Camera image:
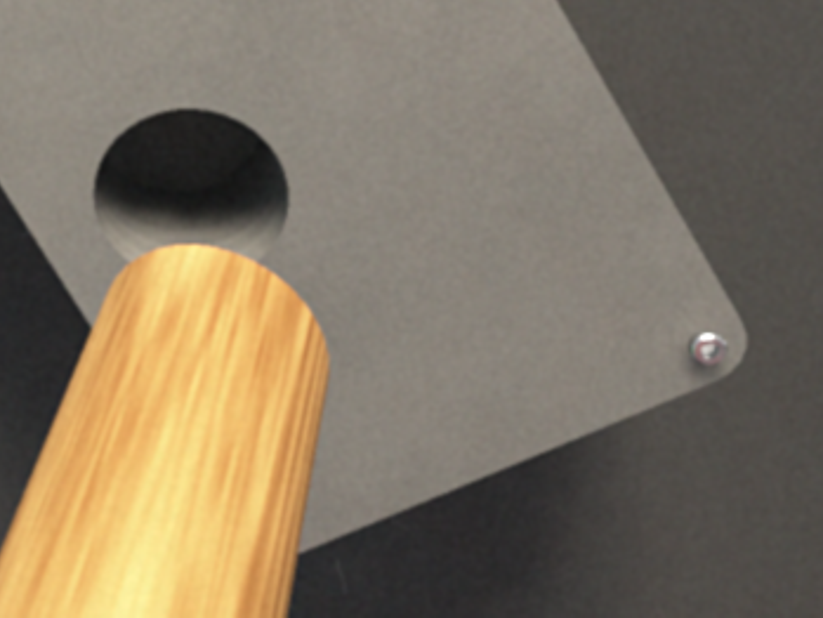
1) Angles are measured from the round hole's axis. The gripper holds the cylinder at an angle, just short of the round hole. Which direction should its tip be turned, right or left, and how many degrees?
Left, 17 degrees
